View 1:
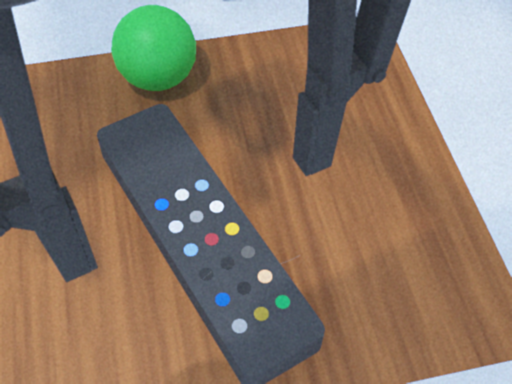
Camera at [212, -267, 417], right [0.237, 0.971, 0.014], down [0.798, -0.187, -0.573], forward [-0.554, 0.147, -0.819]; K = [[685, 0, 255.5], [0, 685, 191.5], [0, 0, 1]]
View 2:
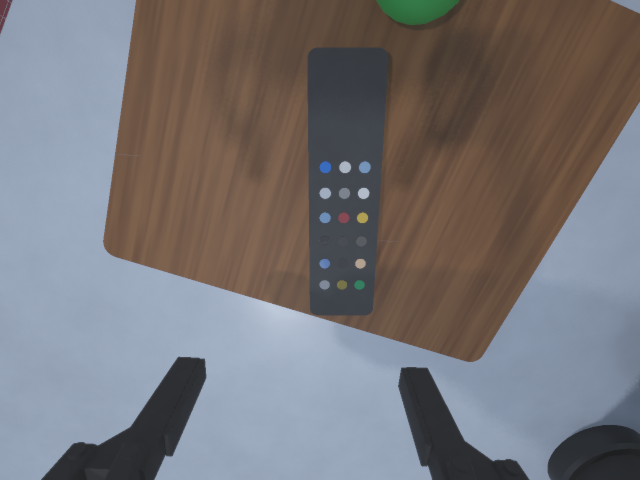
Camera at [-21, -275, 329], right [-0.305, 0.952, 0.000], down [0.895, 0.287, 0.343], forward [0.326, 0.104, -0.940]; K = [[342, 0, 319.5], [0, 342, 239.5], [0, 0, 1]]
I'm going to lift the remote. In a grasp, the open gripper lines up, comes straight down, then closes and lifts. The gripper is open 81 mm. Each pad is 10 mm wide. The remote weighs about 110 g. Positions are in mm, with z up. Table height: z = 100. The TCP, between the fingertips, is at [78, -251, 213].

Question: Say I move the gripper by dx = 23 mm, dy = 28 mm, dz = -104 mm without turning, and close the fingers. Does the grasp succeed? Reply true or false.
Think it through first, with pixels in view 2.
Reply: Open fingertips: [282, 303] and [392, 308]
Their height above the table: 9 mm
Way in: clear.
The fingers overlap it by 9 mm from their tips.
Width at the pads: 44 mm
Once gripped, the pads press on it head-on.
Weight: about 110 g
Center of mass: [343, 196], 82 mm horizontally from the middle of where it's gripped
The pads can hold that.
Answer: true
